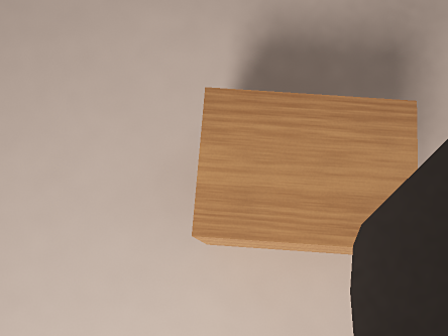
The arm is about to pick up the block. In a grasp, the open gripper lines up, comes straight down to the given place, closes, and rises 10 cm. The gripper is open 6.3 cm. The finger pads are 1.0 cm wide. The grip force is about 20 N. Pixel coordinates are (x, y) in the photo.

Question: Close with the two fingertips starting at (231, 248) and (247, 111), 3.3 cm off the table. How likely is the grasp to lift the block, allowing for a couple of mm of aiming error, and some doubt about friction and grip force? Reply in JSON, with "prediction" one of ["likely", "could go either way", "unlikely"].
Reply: {"prediction": "likely"}
